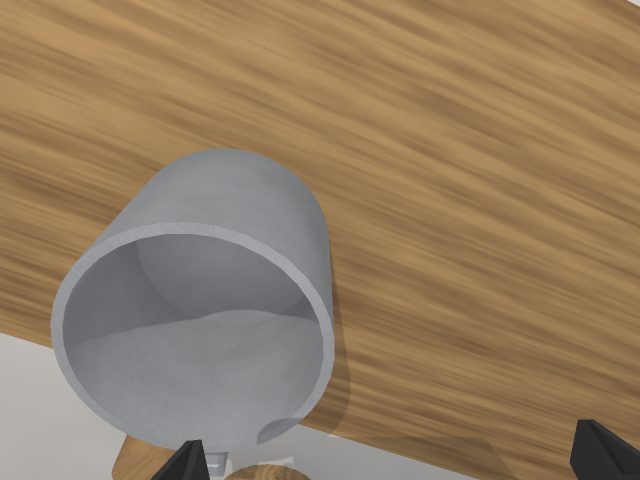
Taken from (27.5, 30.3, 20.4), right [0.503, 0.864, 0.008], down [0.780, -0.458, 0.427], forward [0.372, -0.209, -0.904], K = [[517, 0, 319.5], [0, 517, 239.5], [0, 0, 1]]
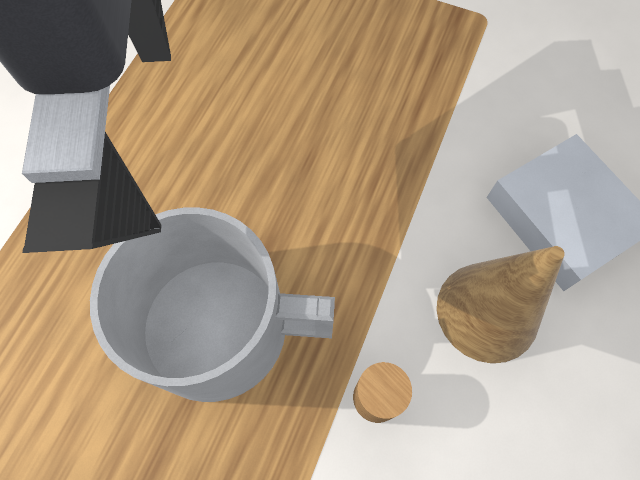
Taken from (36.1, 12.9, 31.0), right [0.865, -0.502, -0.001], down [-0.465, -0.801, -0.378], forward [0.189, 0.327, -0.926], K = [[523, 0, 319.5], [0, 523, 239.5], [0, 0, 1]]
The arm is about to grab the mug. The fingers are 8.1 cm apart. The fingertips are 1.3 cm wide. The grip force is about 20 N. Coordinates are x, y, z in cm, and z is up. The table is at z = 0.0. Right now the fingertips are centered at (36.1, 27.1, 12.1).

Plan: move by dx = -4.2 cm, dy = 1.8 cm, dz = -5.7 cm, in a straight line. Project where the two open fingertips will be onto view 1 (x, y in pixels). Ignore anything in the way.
(209, 181) and (495, 163)

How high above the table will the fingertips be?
6.4 cm

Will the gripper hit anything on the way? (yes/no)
yes
